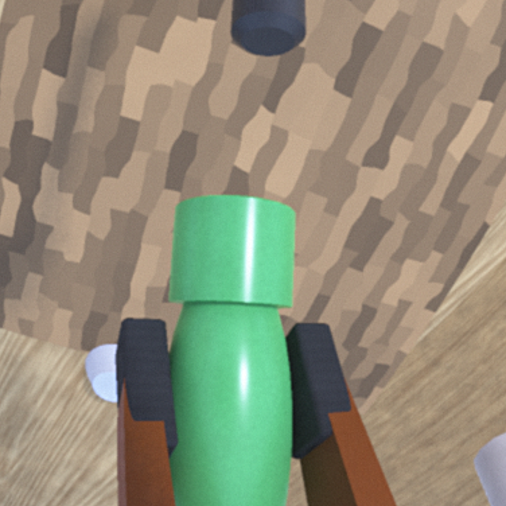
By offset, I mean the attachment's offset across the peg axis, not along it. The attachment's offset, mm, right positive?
-4.7 mm

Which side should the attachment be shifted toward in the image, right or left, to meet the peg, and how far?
Right, 4.7 mm
